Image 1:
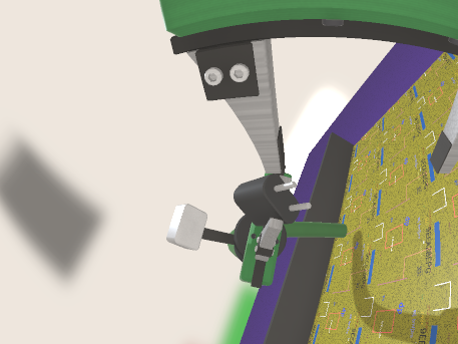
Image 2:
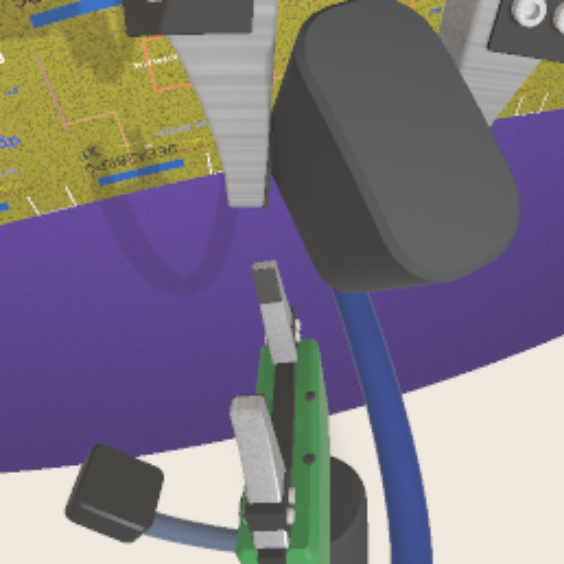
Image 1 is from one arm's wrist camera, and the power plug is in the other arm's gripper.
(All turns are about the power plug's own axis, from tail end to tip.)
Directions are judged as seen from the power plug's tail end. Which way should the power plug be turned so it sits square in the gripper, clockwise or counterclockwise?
Clockwise
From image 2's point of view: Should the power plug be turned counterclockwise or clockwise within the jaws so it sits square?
Clockwise
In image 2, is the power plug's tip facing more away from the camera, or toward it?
Away
